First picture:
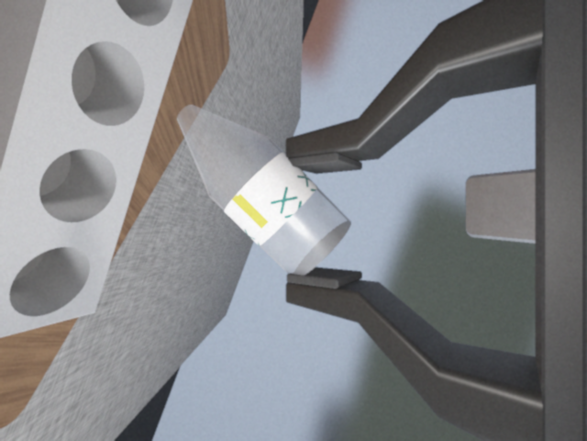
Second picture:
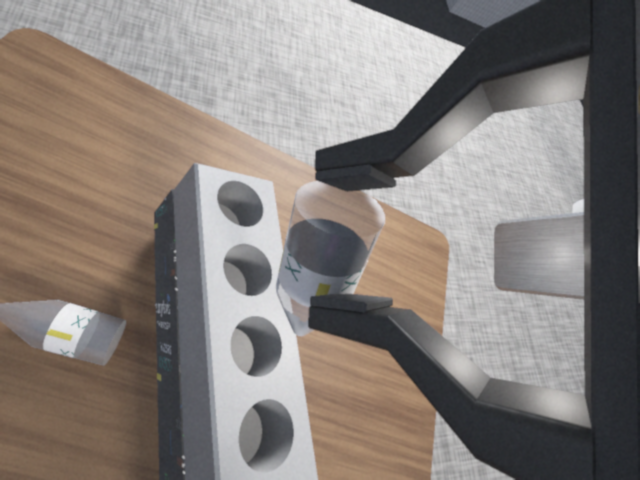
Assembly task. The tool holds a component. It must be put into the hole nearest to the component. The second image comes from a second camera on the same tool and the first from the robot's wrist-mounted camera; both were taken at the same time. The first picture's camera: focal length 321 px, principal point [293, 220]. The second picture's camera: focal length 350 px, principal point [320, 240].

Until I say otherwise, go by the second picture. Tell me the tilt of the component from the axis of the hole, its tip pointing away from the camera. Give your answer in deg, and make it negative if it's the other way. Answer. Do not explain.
16

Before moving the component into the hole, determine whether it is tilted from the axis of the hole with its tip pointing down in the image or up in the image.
down

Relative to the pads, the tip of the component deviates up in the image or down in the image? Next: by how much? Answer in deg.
down, 45 degrees
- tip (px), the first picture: [185, 112]
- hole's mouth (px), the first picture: [111, 86]
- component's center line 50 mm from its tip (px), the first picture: [306, 233]
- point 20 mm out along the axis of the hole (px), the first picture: [158, 100]
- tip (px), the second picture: [300, 328]
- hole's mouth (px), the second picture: [257, 345]
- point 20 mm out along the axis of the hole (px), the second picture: [284, 336]
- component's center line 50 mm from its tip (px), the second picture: [334, 225]
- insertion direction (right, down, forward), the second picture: [-0.64, 0.37, 0.68]
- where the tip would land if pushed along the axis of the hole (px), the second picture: [257, 343]
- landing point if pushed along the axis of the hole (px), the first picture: [111, 88]
